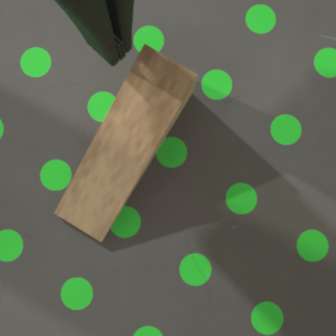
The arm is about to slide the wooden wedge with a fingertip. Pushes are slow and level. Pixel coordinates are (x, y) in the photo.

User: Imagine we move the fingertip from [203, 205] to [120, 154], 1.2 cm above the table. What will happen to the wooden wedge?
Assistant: It slides, and turns clockwise by about 30° (seen from above).
